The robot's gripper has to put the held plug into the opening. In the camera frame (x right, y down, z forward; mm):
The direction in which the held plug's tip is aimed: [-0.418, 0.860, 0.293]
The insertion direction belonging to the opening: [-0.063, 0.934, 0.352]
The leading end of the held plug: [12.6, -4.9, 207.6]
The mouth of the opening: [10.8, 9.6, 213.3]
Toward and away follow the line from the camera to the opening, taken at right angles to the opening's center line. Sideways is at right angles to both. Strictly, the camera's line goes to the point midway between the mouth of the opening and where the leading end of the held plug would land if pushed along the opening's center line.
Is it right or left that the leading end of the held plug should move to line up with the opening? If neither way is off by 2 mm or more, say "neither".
neither
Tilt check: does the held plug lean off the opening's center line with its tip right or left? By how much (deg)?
21° left
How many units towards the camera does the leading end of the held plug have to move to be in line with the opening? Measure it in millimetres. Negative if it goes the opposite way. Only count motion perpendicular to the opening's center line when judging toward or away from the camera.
-0.1
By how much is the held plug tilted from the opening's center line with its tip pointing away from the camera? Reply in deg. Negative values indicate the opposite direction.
-4
